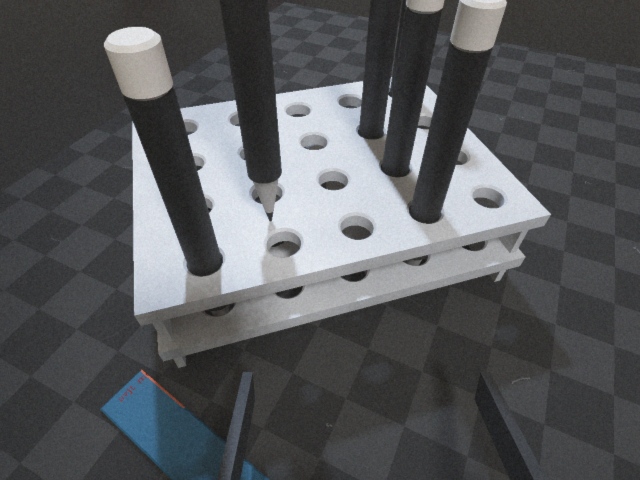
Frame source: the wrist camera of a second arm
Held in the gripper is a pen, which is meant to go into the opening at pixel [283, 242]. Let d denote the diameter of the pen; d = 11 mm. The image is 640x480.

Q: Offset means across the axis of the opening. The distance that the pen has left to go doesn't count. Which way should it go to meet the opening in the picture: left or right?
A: Right
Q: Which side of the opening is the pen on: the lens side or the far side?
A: the far side
